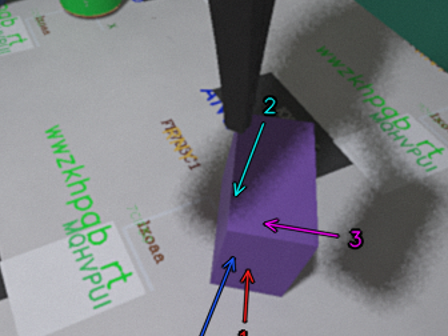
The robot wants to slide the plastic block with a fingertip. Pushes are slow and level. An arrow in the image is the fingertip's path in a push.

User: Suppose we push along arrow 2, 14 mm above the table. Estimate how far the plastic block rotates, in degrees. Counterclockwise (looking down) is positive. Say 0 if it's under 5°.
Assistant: 19
